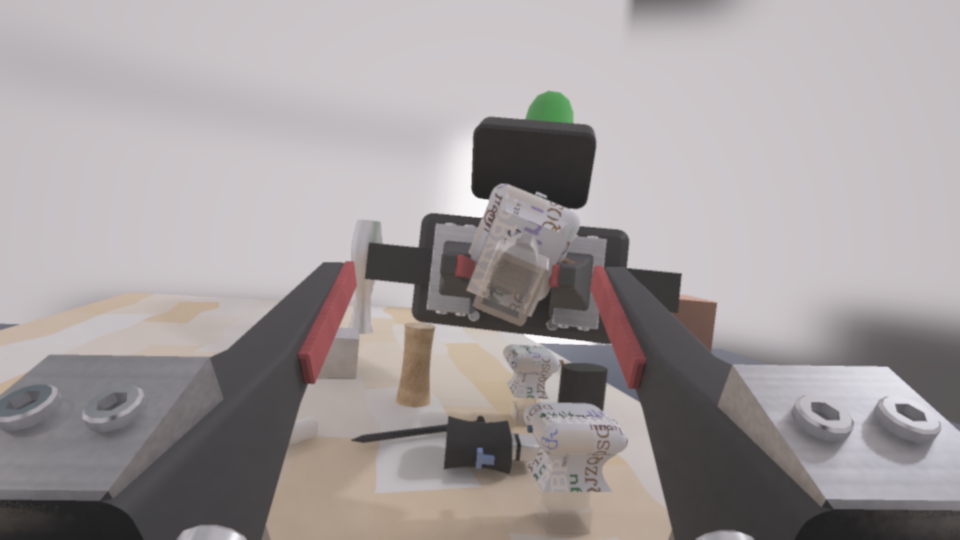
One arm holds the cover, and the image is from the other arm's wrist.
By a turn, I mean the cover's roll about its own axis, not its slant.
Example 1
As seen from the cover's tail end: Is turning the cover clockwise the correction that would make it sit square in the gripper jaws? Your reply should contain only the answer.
yes
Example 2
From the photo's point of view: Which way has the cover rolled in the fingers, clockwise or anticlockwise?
clockwise
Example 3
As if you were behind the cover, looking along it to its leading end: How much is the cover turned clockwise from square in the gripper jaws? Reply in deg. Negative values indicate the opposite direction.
-18
